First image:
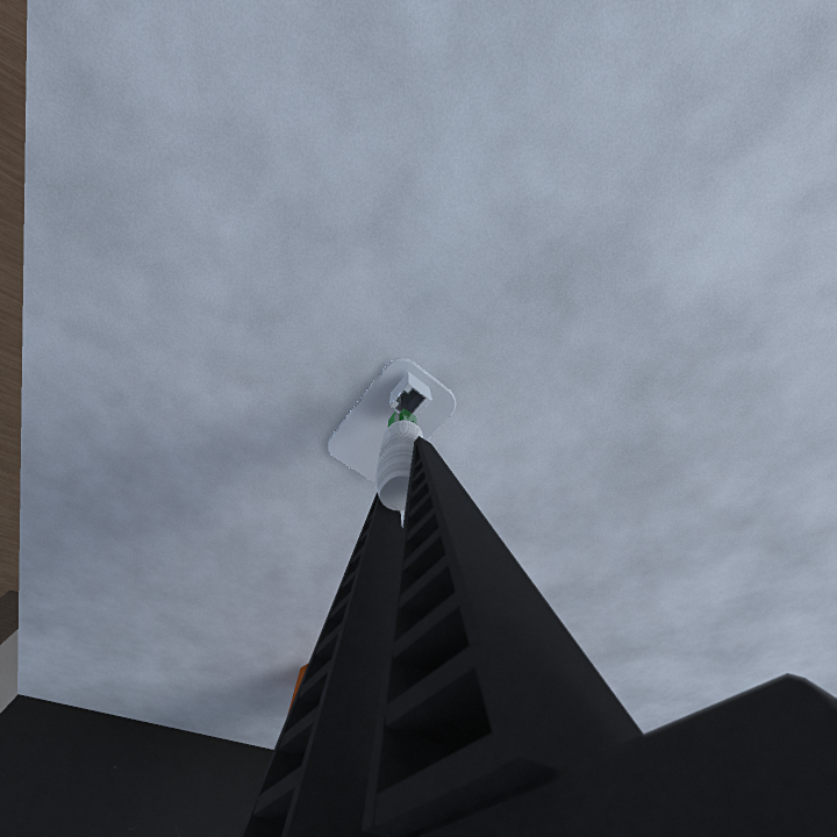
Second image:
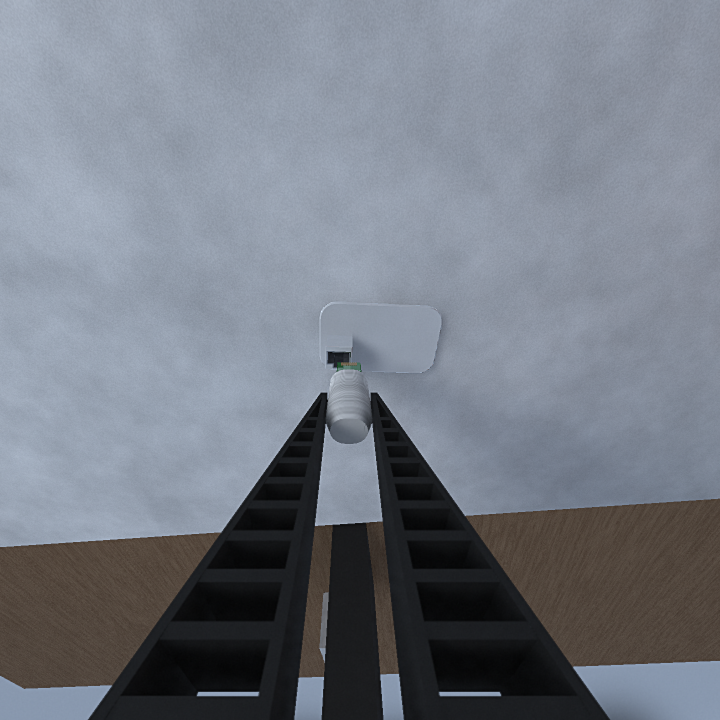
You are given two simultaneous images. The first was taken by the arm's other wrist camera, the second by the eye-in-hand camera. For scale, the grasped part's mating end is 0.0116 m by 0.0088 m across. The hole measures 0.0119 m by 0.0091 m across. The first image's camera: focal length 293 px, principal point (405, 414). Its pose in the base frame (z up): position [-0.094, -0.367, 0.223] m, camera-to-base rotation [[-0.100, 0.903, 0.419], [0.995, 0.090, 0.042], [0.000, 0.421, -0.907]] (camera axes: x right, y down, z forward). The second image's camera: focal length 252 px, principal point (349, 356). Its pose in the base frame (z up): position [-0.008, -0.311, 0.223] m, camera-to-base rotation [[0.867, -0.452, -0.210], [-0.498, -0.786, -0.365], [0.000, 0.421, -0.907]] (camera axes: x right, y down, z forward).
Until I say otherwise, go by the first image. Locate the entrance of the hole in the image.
(410, 403)
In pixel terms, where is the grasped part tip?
(402, 421)
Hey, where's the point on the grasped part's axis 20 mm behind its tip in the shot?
(401, 445)
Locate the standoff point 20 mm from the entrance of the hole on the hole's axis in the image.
(411, 422)
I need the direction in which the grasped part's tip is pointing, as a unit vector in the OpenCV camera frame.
[0.00, -0.42, 0.91]
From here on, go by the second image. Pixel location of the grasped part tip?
(349, 367)
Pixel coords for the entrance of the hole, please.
(338, 358)
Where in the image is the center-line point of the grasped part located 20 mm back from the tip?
(349, 388)
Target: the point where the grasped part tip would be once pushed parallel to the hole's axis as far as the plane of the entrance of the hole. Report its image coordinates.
(349, 359)
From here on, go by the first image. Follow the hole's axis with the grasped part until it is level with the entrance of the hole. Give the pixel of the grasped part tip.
(402, 411)
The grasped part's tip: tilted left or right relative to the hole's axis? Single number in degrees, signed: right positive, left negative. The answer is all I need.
0
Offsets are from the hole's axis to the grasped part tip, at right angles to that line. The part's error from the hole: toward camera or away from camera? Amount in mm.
Away from camera, 4.3 mm.
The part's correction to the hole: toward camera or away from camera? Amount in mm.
Toward camera, 4.3 mm.
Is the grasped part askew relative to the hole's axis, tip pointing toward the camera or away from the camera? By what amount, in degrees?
0 deg
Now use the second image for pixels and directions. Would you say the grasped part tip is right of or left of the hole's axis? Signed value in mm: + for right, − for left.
+5.7
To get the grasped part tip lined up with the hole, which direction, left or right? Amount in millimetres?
5.7 mm left
